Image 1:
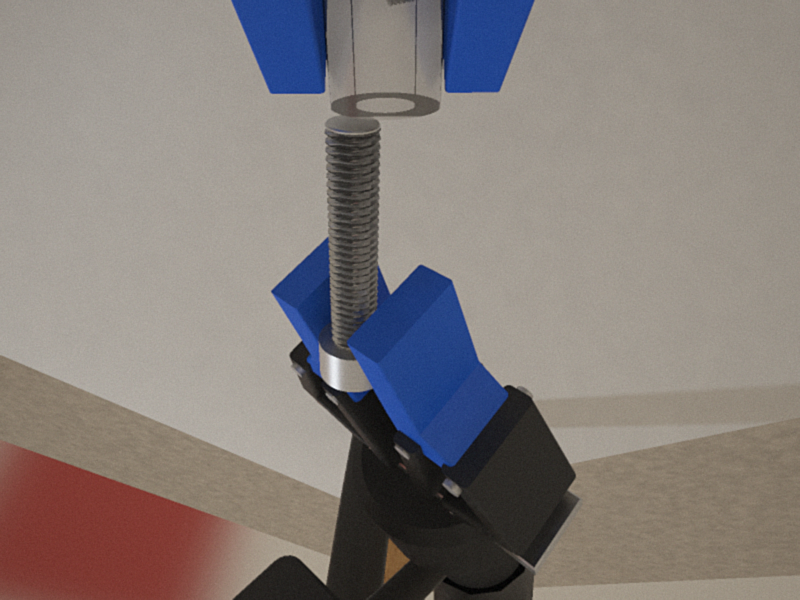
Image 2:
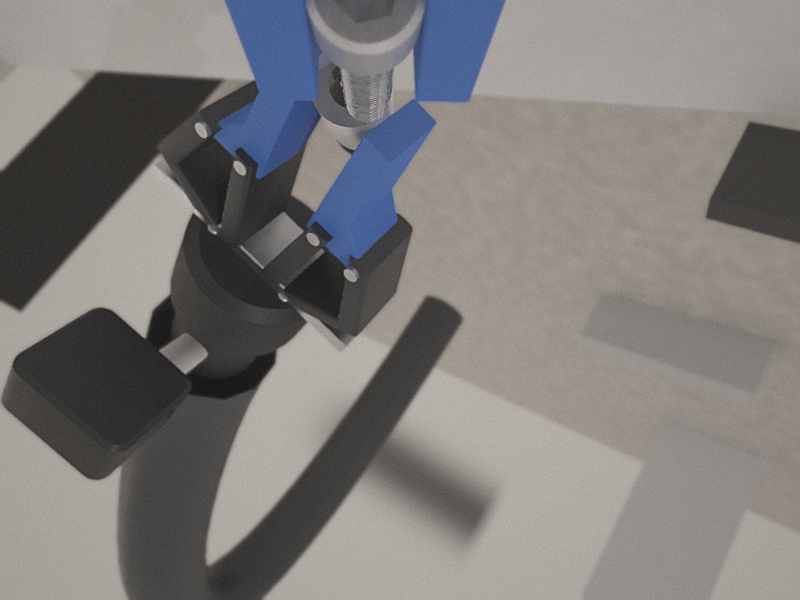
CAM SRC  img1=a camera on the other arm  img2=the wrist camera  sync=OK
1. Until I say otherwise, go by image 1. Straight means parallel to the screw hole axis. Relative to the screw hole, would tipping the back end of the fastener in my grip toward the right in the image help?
Yes
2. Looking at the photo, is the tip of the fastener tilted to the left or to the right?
To the right.
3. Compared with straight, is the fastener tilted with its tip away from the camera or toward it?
It's tilted with its tip toward the camera.
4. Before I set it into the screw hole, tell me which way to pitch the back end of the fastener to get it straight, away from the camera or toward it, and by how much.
Toward the camera by 3°
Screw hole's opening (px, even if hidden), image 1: (385, 104)
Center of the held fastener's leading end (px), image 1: (352, 122)
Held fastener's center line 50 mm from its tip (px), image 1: (354, 347)
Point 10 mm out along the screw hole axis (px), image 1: (386, 162)
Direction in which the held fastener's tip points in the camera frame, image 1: [0.04, -0.82, -0.57]
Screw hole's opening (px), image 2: (350, 84)
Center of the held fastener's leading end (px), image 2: (366, 100)
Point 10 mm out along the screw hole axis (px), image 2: (346, 71)
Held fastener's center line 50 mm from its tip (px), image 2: (366, 10)
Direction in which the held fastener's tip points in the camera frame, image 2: [-0.06, -0.10, 0.99]
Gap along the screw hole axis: 2.8 mm
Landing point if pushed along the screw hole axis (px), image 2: (367, 103)
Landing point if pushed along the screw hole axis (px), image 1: (351, 105)
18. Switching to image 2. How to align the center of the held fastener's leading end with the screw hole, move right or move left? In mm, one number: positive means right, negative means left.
-3.8
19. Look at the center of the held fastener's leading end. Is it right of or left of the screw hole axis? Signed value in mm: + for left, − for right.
-3.8
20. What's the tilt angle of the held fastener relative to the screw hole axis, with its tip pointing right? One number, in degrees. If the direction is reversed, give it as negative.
-3
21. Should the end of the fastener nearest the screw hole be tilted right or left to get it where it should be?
right
